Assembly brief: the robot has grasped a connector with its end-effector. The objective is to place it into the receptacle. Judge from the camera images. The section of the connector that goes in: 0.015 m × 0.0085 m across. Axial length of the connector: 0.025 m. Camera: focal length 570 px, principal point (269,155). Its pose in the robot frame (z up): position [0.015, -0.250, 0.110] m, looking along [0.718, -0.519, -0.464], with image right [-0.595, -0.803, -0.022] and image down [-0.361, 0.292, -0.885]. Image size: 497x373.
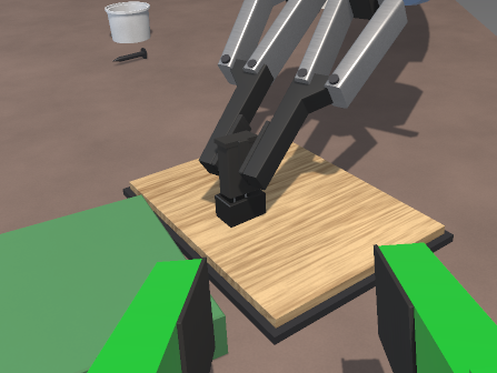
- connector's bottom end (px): (239,191)
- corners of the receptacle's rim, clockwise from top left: (219,194), (248,183), (260,191), (230,203)
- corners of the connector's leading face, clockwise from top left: (219,192), (248,183), (259,189), (230,199)
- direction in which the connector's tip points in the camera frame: [0.03, 0.93, 0.36]
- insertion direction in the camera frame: [0.02, 0.89, 0.46]
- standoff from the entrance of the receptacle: 1 mm
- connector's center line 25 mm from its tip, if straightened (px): (236,139)
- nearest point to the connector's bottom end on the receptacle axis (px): (239,191)
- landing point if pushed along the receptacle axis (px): (239,193)
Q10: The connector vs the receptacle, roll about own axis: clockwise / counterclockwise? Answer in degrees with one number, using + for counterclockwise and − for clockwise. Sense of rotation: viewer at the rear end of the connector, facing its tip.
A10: 0
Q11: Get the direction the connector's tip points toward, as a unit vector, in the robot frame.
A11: [-0.10, 0.06, -0.99]
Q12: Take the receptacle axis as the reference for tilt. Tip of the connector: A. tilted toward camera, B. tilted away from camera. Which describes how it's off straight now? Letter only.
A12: A
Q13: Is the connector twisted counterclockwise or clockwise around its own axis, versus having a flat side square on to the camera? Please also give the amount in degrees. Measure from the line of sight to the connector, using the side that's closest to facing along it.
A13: counterclockwise, 32°
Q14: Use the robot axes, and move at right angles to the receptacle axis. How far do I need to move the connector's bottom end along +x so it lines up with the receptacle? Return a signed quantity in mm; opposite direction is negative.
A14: 0
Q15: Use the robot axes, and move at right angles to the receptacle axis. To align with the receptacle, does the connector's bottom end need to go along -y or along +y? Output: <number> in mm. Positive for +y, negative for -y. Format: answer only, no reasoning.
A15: 0
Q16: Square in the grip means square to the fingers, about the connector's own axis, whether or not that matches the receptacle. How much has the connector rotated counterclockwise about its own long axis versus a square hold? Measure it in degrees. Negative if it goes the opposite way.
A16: -21
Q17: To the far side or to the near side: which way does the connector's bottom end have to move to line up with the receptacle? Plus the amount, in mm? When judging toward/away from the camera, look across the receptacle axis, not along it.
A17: 0 mm
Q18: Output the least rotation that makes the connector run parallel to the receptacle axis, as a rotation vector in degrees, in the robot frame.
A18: [-4, -6, 0]
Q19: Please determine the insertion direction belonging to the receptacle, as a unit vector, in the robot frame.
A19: [0.00, 0.00, -1.00]
